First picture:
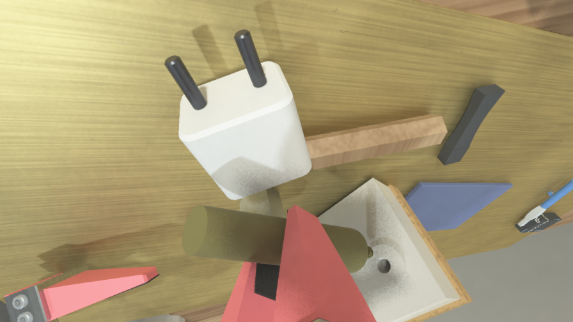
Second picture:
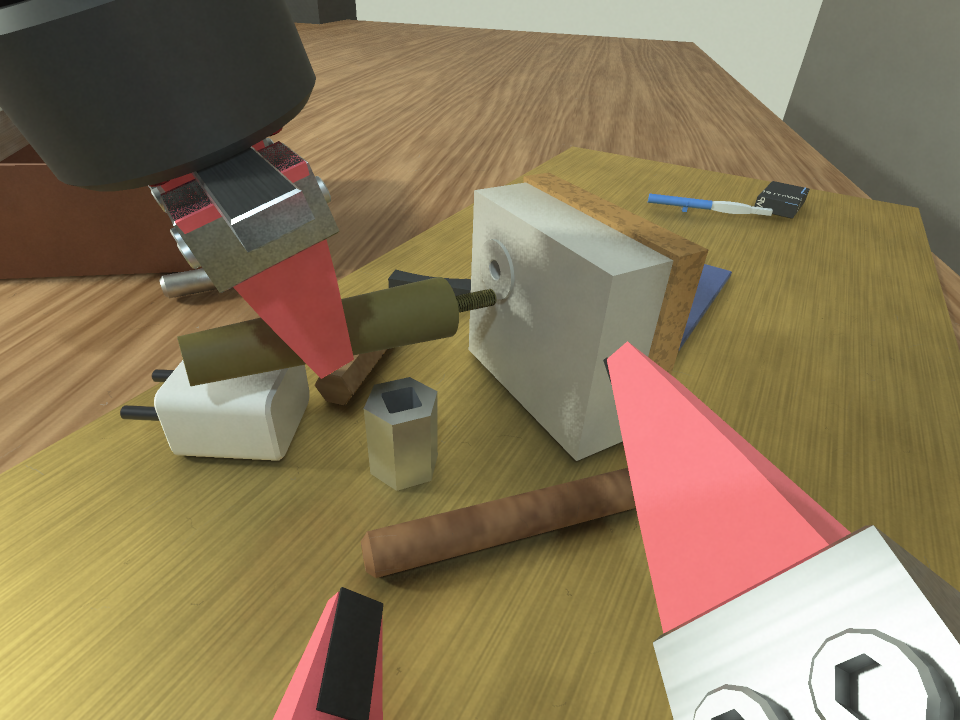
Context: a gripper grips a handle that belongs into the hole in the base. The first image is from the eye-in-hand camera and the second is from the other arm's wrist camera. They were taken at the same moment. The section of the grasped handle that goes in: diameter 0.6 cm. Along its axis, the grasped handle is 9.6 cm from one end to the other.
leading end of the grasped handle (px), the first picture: [368, 252]
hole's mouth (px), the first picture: [383, 265]
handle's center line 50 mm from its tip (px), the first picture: [304, 244]
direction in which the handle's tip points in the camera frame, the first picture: [0.70, 0.29, 0.65]
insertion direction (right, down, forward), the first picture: [0.70, 0.34, 0.63]
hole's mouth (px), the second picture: [494, 270]
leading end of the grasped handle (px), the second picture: [492, 297]
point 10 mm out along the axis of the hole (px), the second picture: [469, 275]
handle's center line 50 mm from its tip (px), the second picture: [352, 326]
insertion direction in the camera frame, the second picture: [0.86, -0.26, 0.43]
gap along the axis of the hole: 2.5 mm
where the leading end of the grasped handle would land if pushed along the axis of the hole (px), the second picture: [498, 295]
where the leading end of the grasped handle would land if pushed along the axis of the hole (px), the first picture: [370, 252]
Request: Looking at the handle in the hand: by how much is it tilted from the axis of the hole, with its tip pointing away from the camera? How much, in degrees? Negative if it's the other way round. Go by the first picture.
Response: 1
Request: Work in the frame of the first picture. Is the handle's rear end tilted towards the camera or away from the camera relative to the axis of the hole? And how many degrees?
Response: towards, 1 degree
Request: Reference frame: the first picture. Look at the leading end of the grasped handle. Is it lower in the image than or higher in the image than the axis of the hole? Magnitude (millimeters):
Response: higher, 4.8 mm
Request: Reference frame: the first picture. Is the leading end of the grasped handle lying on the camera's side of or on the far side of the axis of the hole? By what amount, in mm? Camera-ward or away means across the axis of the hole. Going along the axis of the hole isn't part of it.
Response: far side, 7.5 mm
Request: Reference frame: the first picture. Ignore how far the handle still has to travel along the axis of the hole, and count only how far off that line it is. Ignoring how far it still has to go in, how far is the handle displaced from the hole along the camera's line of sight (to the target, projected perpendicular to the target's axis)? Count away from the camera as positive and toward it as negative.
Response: +7.5 mm
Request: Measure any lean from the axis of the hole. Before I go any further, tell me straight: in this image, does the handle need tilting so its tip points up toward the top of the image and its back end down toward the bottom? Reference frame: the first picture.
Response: No
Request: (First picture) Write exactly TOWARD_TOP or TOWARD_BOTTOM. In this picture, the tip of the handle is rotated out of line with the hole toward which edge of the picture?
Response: TOWARD_TOP
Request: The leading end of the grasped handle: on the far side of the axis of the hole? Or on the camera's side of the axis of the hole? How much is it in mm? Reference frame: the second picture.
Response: far side, 1.5 mm
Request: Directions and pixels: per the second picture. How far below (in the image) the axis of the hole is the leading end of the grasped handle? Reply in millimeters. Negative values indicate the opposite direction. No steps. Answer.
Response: 8.8
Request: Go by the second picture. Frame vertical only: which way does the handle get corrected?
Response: Toward the top
